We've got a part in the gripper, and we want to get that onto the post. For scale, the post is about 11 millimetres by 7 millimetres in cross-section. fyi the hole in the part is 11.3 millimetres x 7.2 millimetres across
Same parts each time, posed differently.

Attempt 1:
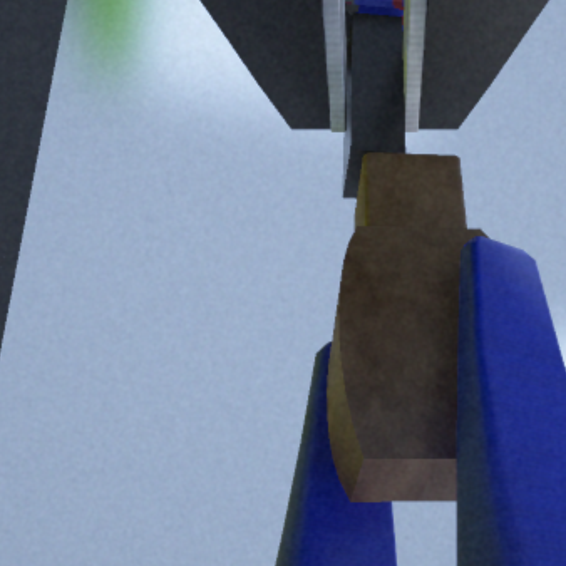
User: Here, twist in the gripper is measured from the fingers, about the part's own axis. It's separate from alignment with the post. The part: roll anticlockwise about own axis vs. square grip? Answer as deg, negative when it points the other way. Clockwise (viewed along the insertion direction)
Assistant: 26
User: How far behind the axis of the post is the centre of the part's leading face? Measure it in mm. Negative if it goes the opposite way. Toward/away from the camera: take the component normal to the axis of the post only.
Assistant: -1
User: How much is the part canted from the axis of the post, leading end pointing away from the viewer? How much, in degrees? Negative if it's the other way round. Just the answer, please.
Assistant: -1
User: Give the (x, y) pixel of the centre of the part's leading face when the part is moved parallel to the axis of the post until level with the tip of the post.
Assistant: (403, 170)

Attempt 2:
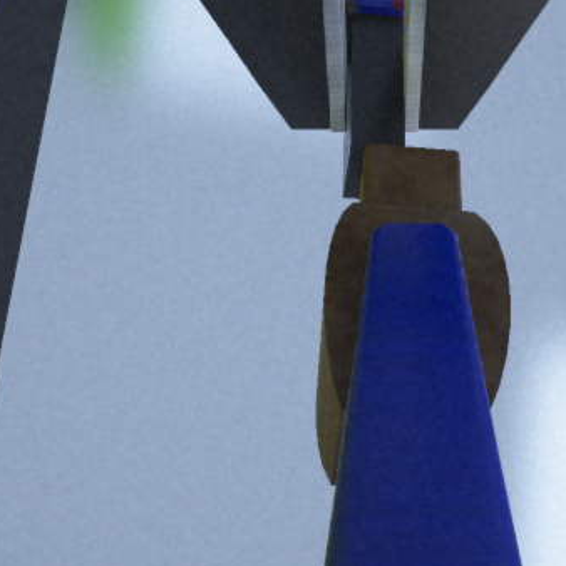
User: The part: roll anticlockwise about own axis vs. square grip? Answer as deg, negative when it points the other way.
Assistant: -5
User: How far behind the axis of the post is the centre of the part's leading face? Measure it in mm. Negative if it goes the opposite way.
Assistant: 0
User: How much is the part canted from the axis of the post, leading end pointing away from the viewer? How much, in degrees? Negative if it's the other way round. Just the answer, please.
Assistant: 8
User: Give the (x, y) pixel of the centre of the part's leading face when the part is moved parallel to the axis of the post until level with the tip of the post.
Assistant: (405, 178)

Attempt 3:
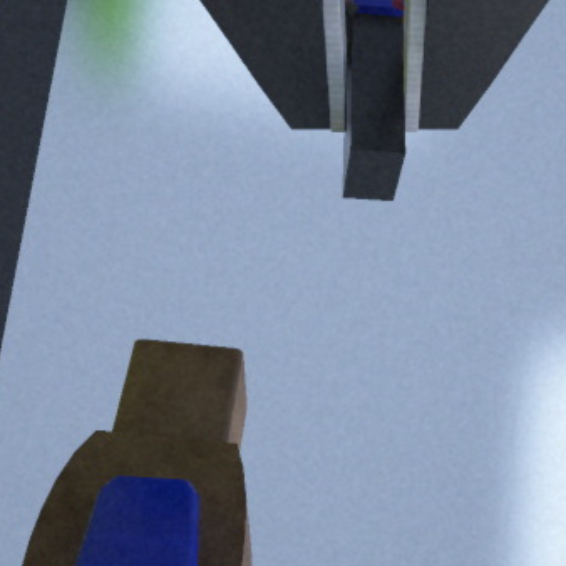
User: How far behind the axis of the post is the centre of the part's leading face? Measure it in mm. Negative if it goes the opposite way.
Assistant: 3
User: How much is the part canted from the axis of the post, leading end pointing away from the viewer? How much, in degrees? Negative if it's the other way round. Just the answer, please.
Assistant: 4
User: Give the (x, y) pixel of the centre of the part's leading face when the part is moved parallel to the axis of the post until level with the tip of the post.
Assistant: (217, 180)
